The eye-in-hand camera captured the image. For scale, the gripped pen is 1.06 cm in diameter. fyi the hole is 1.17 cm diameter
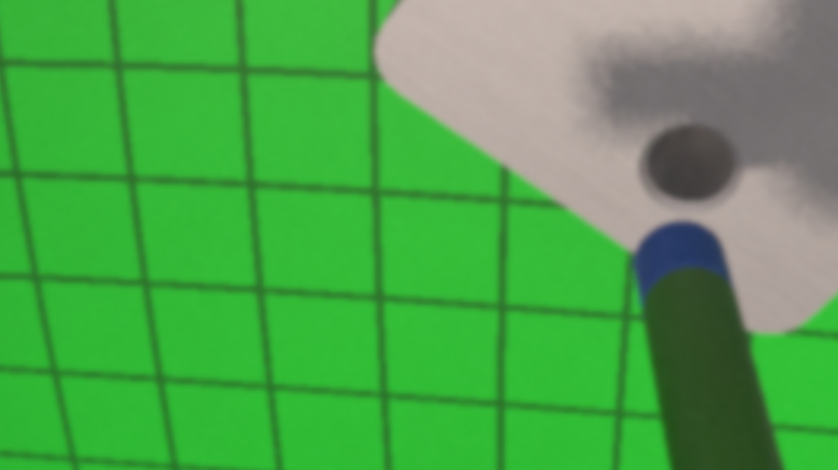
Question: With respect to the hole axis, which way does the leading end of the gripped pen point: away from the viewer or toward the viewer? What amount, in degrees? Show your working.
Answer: If it were straight, the gripped pen would be seen about 34° from end-on
It's seen about 30° from end-on
Its tail end leans 34 - 30 = 4° toward the viewer, so its leading end points away from the viewer
Final answer: 4° away
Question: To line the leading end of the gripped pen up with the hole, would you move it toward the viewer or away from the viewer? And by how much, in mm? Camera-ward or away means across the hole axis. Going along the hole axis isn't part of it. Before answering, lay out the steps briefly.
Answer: Leading end at (678, 257), hole at (690, 169)
Gap along the axis ≈ 30.0 mm
Pushed straight in, it lands at (689, 130)
Its miss has a component of 38.2 px toward the viewer
Scale that way ≈ 6.57 px/mm
Offset = 38.2 / 6.57 = 5.8 mm
Final answer: 5.8 mm away
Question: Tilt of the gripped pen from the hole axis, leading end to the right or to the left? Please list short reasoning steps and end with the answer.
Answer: Leading end at (678, 257)
30 mm back along its center line: (711, 402)
If it were straight, that would be at (665, 423)
The difference has a component of 44.2 px to the right
At about 10.01 px/mm, that's 44.2 / 10.01 = 4.4 mm
Its tail end leans asin(4.4 / 30) = 8° that way, so its leading end points to the left
Final answer: Left
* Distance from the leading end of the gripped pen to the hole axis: 5.9 mm
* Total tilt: 10°
